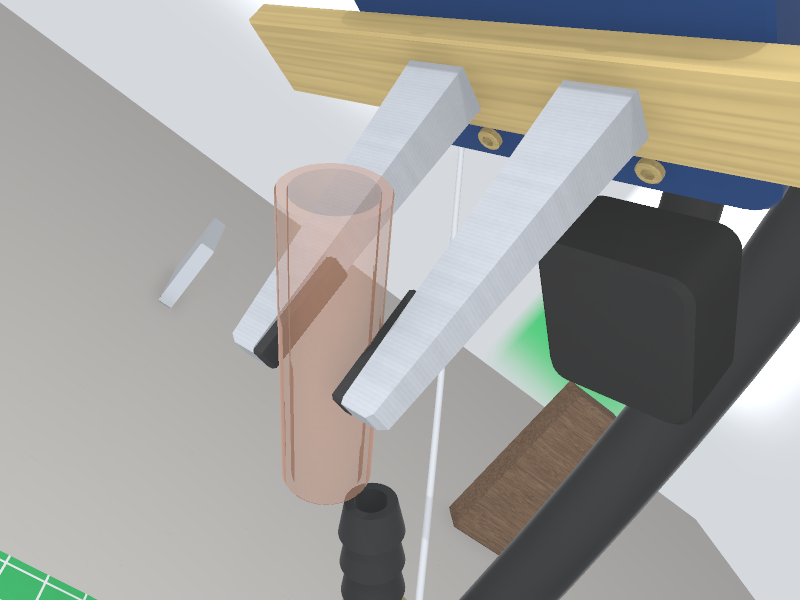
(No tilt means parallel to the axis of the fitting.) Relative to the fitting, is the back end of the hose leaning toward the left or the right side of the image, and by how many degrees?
Toward the right side, 3 degrees

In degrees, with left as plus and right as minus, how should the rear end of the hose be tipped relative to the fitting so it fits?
+3°

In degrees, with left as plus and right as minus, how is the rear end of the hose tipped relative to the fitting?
-3°

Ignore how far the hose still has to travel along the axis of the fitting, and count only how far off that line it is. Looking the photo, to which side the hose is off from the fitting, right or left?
Left

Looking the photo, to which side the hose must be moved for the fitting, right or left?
Right

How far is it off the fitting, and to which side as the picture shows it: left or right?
7.1 mm to the left

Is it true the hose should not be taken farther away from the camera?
Yes

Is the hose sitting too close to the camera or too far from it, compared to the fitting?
Too far

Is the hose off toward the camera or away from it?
away

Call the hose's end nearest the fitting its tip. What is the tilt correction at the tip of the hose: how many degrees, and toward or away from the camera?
11° toward the camera

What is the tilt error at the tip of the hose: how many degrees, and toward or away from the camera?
11° away from the camera
